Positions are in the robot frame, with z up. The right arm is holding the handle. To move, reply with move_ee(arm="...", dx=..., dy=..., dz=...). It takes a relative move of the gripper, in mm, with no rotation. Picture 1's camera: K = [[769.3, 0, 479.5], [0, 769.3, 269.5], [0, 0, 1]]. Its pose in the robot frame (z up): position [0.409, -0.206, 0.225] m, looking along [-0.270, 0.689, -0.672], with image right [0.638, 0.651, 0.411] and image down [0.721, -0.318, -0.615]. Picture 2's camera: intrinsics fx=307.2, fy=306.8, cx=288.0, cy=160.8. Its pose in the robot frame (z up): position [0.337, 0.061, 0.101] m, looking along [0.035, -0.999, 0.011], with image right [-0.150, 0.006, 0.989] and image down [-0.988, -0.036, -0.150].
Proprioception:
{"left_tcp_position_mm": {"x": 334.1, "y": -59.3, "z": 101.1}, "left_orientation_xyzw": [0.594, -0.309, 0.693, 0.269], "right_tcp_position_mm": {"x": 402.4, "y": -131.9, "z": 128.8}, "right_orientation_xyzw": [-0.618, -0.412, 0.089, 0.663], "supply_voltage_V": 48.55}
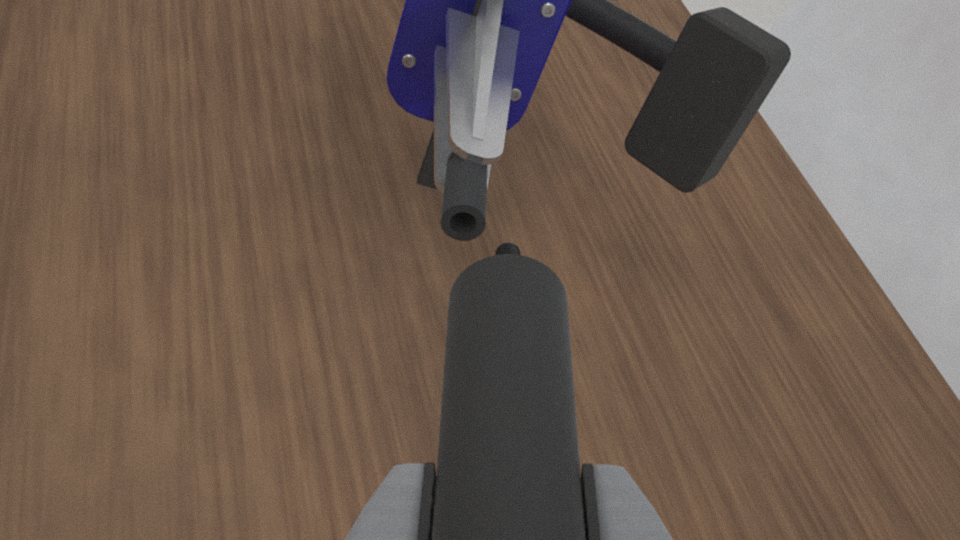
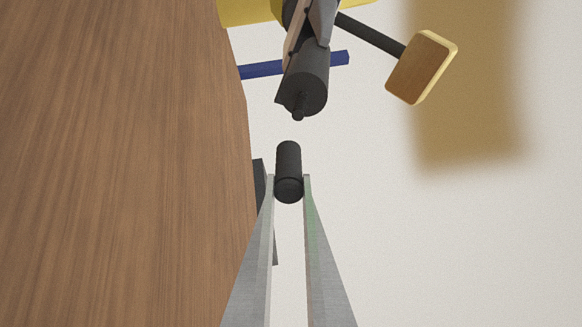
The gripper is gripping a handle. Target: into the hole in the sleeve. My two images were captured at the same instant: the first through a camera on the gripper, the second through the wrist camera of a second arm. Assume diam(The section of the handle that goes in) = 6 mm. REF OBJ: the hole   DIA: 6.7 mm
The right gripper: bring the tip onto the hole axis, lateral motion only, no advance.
move_ee(arm="right", dx=-6.9, dy=-6.8, dz=-5.2)
